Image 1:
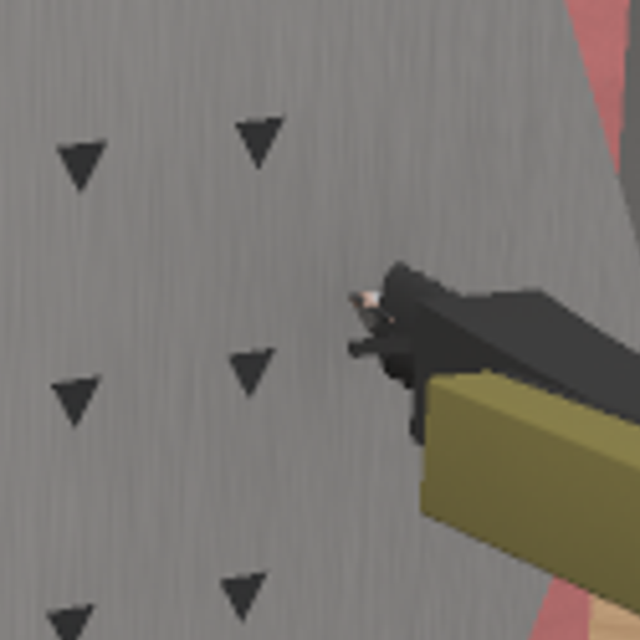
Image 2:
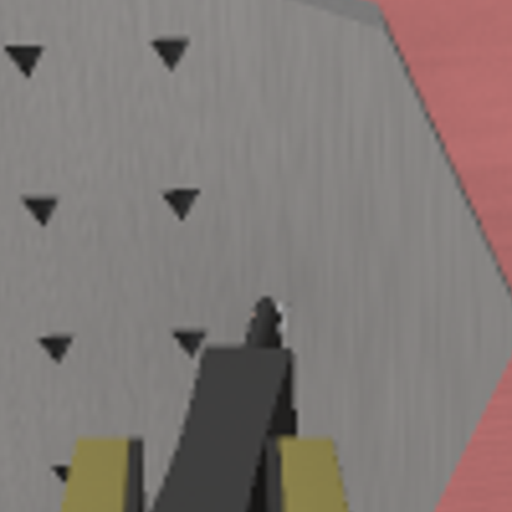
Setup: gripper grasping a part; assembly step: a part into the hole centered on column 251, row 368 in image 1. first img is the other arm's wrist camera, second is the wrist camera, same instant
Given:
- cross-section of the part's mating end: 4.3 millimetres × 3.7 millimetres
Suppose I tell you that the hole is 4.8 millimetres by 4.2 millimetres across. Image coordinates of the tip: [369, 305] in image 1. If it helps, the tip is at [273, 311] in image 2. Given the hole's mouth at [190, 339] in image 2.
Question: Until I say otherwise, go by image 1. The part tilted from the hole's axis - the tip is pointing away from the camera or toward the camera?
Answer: Away
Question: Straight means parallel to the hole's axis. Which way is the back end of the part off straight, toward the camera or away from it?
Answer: Toward the camera, by 10°.
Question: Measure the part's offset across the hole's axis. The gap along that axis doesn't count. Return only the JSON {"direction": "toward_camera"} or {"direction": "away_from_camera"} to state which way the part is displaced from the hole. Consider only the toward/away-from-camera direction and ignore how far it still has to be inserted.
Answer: {"direction": "away_from_camera"}
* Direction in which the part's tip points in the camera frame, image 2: [0.19, -0.41, 0.89]
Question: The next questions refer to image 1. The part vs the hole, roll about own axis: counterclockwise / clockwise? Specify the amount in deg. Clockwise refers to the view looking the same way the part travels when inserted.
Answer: Can't tell exactly from this view: probably between 23° clockwise and 7° counterclockwise. A closer look or another angle would help.
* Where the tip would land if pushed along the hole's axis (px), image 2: [273, 306]
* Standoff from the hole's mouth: 1.3 mm
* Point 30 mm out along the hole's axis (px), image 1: [494, 475]
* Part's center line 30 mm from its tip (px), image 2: [231, 452]
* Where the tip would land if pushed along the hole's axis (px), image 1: [359, 301]
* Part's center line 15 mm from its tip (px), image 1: [458, 355]
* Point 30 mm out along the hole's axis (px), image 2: [188, 484]
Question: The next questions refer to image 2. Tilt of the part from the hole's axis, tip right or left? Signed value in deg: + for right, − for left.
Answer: +11
